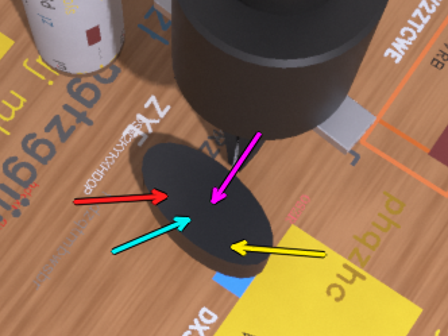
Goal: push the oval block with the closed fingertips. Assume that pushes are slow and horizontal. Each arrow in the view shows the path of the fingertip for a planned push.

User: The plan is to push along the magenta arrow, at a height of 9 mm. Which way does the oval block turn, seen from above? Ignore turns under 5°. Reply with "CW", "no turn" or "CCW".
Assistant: no turn
